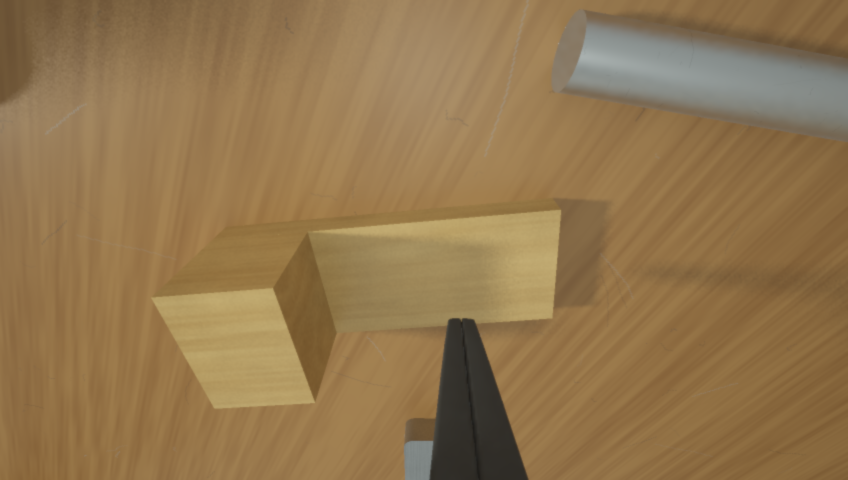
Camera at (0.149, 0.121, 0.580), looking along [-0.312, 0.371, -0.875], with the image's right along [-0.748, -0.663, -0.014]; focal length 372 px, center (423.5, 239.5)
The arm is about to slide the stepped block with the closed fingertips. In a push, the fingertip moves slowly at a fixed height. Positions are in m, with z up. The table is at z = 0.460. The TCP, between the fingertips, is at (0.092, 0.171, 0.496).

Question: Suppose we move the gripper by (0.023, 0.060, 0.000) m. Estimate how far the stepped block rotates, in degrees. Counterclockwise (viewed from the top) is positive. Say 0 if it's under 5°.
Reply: -14

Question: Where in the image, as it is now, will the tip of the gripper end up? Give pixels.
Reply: (288, 389)

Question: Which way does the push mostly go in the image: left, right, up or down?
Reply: left

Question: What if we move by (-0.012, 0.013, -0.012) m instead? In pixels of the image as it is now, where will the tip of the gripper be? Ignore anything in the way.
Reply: (455, 338)

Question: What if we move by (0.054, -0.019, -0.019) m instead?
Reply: (365, 136)

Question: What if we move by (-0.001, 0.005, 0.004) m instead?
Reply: (452, 346)

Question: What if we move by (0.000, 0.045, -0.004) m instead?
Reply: (370, 389)

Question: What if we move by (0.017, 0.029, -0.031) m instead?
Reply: (369, 288)

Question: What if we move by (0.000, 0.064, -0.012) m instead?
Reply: (342, 397)

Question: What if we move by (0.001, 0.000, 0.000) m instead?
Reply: (457, 321)
